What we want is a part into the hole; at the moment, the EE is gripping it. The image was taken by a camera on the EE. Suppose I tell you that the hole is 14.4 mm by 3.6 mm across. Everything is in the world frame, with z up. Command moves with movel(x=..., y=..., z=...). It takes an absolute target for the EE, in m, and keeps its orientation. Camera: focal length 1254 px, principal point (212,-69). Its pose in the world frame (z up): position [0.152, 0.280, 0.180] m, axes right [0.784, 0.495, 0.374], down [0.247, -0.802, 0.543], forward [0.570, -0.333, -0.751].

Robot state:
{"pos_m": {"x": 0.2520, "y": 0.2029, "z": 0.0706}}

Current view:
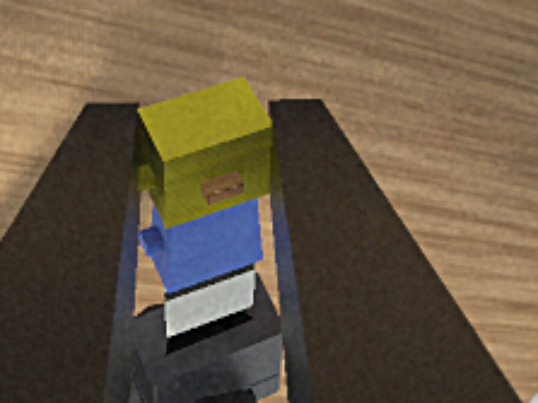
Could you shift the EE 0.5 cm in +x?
movel(x=0.2570, y=0.2029, z=0.0706)
